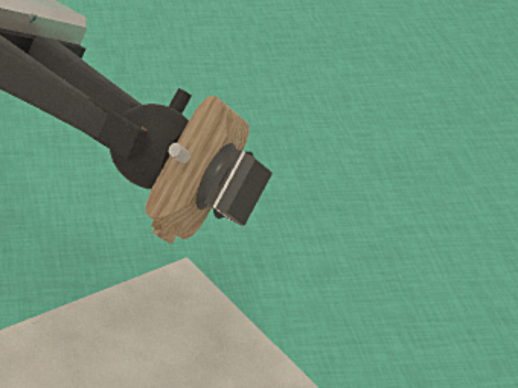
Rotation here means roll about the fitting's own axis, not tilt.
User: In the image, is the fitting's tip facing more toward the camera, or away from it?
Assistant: toward

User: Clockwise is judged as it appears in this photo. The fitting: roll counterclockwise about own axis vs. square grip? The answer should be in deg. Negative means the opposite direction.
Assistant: -17

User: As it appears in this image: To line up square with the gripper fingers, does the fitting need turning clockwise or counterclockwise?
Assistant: counterclockwise
